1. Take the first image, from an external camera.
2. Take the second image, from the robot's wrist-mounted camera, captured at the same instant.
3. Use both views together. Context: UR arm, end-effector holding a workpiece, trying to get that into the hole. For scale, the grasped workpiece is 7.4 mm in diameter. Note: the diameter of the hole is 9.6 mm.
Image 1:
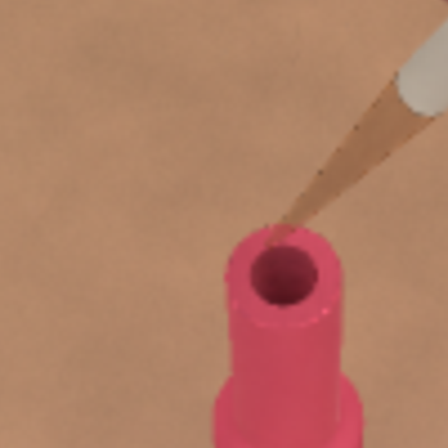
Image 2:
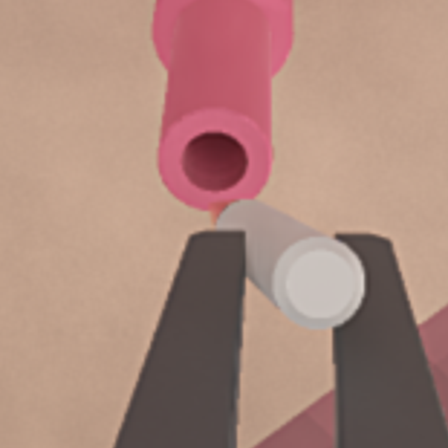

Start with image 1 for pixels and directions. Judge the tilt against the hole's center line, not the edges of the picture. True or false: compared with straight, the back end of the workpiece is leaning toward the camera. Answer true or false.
true
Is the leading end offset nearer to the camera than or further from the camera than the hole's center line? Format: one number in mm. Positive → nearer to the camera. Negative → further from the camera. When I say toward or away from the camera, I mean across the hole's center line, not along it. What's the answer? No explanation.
0.4
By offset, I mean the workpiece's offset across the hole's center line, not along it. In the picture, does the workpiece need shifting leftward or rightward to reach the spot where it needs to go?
It needs shifting rightward.
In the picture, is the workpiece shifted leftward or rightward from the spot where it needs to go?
It's shifted leftward.
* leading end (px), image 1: (270, 242)
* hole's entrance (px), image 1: (283, 275)
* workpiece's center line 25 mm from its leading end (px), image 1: (347, 165)
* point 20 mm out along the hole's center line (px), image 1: (281, 207)
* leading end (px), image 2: (213, 207)
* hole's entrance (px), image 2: (214, 161)
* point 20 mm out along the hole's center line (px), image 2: (210, 226)
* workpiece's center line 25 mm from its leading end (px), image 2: (230, 219)
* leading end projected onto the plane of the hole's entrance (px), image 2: (215, 172)
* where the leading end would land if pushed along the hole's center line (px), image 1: (271, 278)
